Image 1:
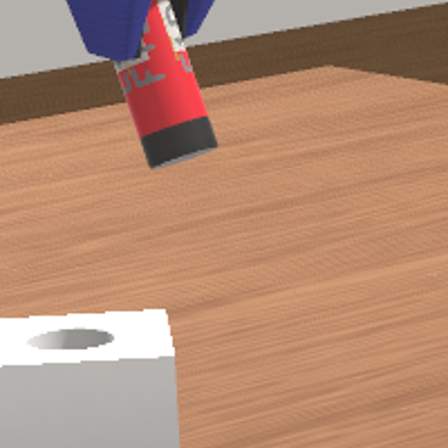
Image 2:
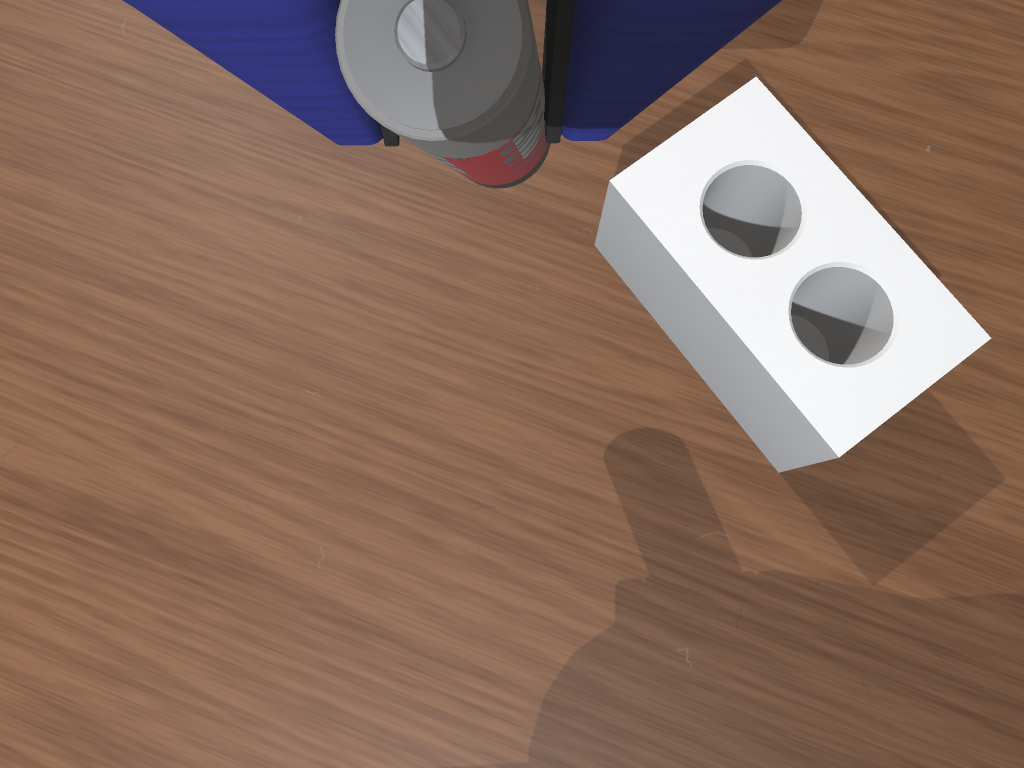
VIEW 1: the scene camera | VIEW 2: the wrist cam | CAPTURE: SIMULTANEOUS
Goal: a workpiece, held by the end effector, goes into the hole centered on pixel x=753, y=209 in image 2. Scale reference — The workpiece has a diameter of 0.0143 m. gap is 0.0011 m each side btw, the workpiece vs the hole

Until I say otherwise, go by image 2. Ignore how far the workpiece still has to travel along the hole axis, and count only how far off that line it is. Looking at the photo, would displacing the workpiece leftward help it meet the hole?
No
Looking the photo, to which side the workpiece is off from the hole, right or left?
Left
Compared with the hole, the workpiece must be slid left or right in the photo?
Right
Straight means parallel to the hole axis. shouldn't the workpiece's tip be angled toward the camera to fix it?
yes
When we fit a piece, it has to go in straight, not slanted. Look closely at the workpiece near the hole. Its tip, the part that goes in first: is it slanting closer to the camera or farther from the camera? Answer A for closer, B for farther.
B
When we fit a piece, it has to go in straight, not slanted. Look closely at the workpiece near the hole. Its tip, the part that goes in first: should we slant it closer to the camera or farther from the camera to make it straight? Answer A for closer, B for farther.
A
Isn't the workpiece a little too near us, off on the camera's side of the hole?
Yes
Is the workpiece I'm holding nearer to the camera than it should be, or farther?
It's nearer than it should be.
